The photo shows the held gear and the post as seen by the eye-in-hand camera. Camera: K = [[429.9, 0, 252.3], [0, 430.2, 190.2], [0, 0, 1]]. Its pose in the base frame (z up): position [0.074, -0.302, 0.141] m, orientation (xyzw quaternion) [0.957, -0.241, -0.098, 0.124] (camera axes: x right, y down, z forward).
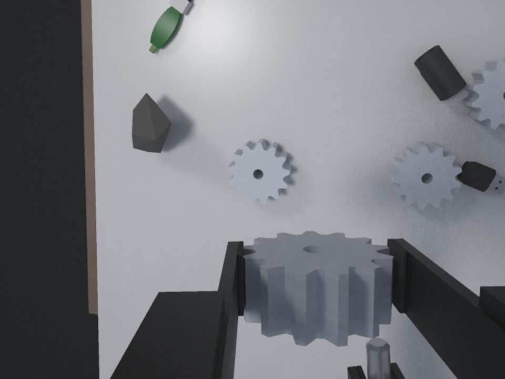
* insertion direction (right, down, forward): [0.10, 0.97, 0.20]
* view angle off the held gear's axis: 66 degrees
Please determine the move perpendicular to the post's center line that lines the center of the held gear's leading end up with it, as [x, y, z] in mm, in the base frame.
[17.8, -7.6, -0.8]
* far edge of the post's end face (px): (376, 337)
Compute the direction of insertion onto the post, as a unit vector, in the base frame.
[-0.39, -0.92, 0.08]
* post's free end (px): (377, 342)
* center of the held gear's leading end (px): (314, 309)
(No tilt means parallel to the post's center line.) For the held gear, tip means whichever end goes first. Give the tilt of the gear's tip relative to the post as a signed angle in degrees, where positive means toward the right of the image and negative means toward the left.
-4°
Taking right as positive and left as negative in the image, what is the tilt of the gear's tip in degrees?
-4°
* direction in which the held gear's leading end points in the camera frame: [0.02, 0.99, 0.15]
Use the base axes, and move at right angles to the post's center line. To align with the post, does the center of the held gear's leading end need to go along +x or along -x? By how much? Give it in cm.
1.78 cm +x
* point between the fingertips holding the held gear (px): (315, 268)
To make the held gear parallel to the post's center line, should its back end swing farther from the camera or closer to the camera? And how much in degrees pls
4 degrees closer
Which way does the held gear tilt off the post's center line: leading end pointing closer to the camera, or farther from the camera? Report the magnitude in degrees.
4 degrees closer
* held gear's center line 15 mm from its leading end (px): (315, 265)
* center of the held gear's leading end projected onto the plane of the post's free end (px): (317, 344)
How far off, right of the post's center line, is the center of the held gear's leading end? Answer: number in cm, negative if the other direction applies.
-1.94
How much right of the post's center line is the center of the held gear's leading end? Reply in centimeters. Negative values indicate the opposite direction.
-1.94
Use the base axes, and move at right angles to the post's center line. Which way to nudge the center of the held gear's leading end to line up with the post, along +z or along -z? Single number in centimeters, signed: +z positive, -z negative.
-0.08
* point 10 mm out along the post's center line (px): (376, 314)
